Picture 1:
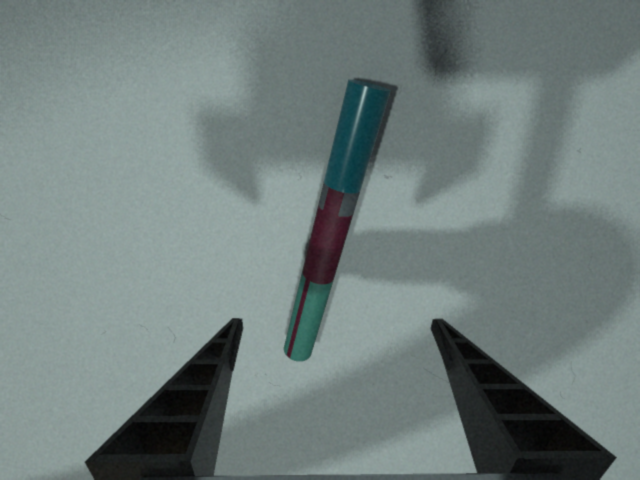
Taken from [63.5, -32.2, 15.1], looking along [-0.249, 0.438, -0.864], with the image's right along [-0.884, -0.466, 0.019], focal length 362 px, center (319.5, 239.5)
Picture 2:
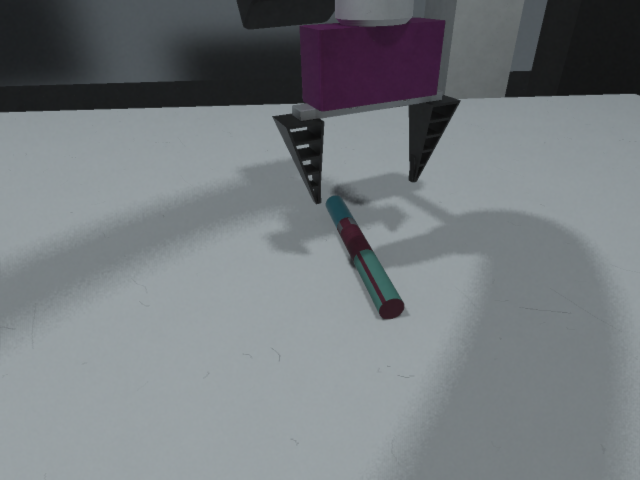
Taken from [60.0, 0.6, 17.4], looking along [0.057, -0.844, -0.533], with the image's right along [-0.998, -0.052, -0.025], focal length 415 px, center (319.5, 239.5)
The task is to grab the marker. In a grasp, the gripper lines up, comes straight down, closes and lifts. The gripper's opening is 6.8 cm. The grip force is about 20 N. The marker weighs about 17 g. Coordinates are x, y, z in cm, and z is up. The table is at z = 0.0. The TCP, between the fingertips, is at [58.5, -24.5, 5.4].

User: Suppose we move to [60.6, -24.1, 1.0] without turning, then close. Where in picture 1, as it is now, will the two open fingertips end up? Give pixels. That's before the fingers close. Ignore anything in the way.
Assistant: [211, 244] and [361, 245]

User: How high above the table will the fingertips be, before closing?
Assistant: 1.0 cm

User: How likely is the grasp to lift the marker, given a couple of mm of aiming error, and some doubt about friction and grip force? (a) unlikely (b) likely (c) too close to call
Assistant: c
